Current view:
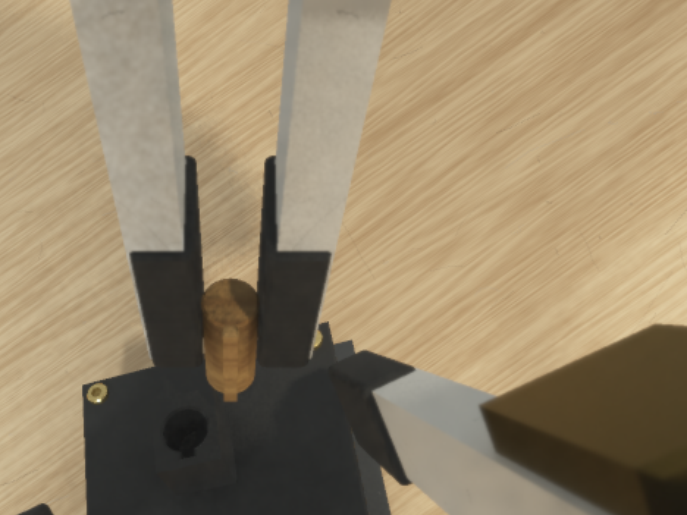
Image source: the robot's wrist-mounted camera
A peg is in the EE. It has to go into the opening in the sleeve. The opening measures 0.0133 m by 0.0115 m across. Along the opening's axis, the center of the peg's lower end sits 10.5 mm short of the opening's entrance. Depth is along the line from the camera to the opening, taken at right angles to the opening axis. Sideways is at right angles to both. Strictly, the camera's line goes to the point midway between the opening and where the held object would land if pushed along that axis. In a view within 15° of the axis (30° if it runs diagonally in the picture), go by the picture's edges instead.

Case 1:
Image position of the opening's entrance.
(184, 429)

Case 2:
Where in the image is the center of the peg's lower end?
(230, 373)

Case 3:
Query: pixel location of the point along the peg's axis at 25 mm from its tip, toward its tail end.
(230, 310)

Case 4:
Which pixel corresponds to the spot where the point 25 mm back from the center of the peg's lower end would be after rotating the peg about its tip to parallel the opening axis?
(197, 306)

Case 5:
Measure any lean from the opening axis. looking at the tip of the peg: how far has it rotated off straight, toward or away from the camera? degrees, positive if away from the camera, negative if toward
+10°

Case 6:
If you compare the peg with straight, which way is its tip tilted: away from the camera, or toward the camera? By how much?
Away from the camera, 10 degrees

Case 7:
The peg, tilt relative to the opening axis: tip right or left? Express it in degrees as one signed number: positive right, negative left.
-12

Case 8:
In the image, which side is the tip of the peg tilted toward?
Left

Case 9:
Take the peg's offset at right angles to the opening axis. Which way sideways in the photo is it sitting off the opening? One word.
right

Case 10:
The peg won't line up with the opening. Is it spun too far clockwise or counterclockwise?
It's spun 7° too far clockwise.

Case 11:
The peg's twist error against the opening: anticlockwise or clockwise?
The twist error is clockwise.
